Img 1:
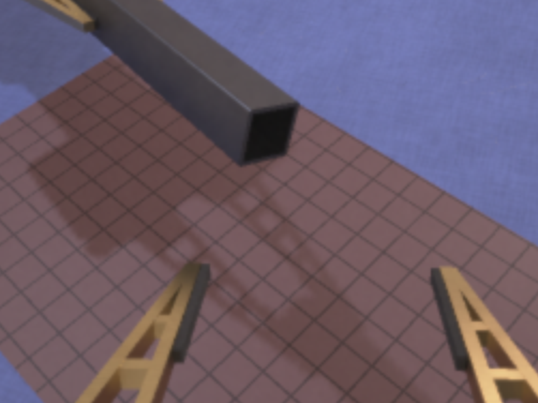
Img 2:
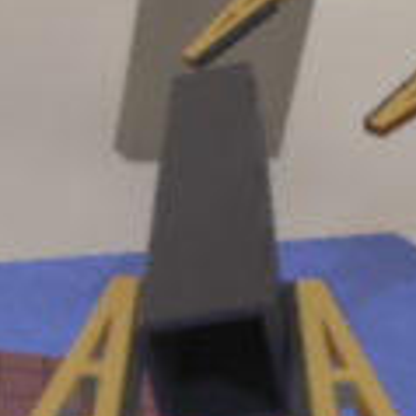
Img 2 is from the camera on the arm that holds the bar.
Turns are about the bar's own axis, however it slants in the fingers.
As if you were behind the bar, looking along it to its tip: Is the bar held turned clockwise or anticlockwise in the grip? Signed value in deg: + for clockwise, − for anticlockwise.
-12
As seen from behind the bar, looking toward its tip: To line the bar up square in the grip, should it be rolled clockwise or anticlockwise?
Clockwise
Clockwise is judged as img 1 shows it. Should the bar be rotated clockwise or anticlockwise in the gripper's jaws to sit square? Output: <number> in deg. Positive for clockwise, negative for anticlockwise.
-12
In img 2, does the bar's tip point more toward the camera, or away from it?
Away
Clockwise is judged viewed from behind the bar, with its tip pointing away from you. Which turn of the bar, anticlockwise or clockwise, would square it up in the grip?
Clockwise
